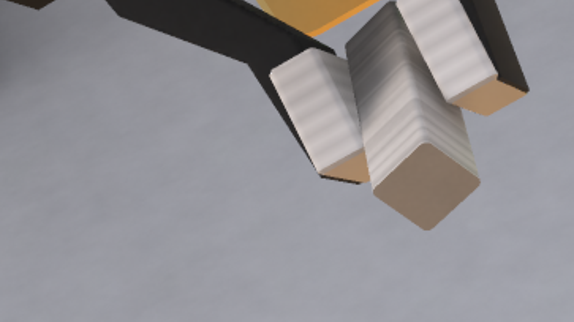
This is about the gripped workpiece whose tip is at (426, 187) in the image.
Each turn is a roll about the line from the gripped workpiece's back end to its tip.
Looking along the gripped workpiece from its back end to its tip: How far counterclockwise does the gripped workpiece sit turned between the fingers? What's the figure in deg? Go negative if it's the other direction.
-16.4
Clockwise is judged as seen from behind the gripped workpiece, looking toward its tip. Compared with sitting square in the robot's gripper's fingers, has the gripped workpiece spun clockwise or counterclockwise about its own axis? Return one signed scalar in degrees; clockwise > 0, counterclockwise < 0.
16.4
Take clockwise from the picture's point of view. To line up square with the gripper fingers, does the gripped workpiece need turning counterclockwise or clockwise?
Clockwise
